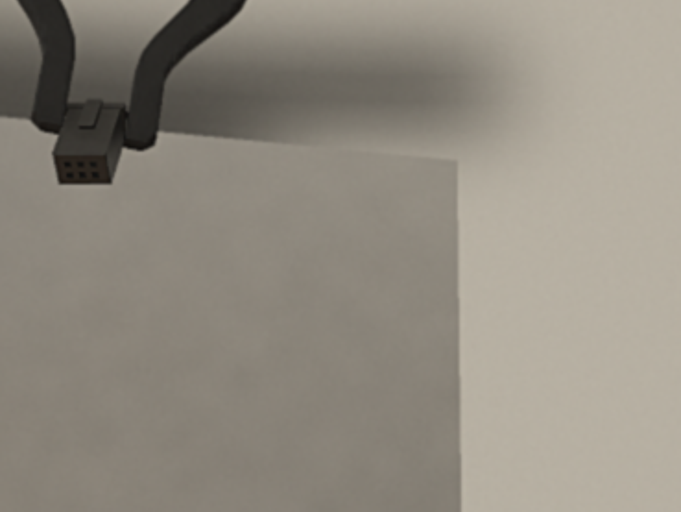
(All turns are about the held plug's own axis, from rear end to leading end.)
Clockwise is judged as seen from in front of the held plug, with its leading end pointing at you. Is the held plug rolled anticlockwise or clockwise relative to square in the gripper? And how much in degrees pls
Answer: 19° anticlockwise
